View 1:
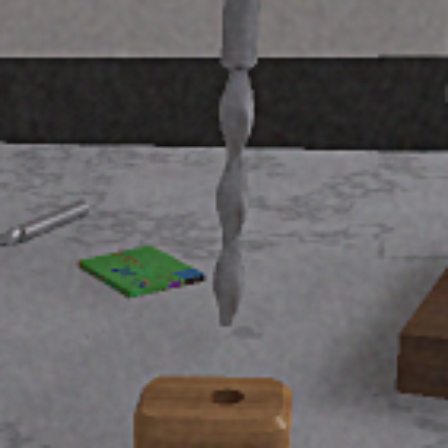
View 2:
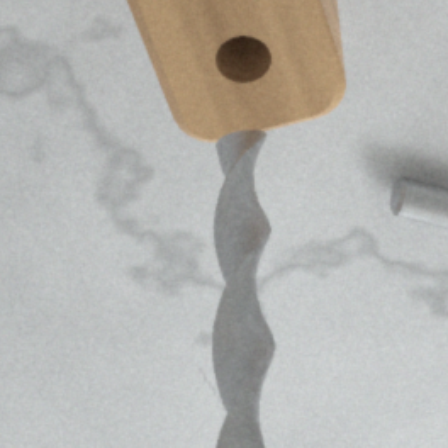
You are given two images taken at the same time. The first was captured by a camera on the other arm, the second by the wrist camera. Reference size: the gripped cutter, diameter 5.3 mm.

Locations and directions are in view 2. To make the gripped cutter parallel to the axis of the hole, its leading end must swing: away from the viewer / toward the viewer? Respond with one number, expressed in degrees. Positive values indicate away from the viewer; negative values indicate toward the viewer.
3

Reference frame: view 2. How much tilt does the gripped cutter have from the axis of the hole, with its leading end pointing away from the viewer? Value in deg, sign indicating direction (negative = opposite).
-3
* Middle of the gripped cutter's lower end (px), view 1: [226, 321]
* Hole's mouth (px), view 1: [226, 396]
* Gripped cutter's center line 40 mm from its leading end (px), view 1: [238, 69]
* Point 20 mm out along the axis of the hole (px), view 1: [226, 284]
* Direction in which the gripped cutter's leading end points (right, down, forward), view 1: [0.01, 0.89, 0.46]
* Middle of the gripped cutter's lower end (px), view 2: [241, 140]
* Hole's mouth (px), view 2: [243, 59]
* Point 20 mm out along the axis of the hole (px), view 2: [242, 180]
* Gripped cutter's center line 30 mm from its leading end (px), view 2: [244, 390]
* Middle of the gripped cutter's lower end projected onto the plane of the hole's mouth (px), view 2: [242, 60]
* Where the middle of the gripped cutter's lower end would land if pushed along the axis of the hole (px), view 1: [226, 397]
